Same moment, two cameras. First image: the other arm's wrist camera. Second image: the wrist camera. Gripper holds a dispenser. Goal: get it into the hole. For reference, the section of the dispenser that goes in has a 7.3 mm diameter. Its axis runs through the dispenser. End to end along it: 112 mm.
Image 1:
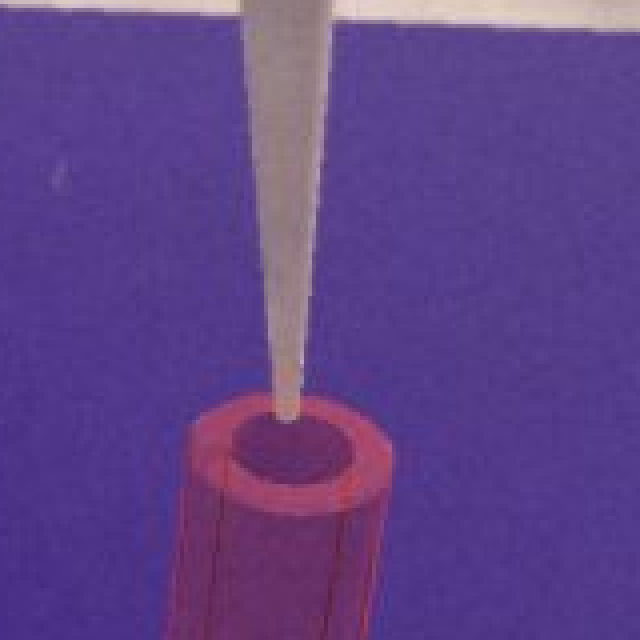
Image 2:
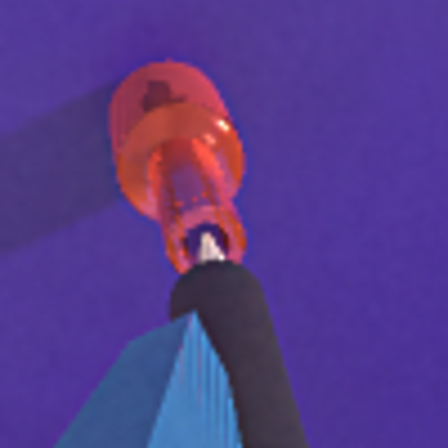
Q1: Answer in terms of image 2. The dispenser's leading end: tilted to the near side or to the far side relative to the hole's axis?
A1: Far side
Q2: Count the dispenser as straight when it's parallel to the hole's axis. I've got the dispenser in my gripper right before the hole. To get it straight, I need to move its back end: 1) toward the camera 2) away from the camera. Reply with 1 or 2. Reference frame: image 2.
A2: 2
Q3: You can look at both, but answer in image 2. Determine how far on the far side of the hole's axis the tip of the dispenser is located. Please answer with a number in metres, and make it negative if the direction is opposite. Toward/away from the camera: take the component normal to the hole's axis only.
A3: -0.0017
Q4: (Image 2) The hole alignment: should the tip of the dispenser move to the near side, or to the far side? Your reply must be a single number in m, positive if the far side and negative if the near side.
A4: +0.0017
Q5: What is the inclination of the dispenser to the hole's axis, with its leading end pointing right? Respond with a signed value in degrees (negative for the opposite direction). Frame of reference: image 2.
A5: +2.2
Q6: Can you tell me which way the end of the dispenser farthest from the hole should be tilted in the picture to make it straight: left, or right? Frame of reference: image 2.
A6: Right
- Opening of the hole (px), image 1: [291, 448]
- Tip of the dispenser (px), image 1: [286, 416]
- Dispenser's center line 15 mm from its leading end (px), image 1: [287, 208]
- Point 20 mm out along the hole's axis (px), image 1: [327, 185]
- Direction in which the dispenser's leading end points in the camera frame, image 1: [0.12, 0.84, 0.53]
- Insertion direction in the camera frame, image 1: [0.03, 0.77, 0.64]
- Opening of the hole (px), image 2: [206, 245]
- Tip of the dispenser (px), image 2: [207, 237]
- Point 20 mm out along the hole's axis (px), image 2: [221, 291]
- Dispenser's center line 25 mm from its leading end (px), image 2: [212, 275]
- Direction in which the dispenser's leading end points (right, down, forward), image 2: [-0.17, -0.28, 0.94]
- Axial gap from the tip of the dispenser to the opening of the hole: 0.0013 m
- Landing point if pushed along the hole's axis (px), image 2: [206, 235]
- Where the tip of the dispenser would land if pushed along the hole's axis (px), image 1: [284, 432]
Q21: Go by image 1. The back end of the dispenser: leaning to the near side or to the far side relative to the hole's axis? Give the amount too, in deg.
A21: 6.1 degrees to the far side
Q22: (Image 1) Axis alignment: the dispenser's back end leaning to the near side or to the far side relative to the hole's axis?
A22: Far side
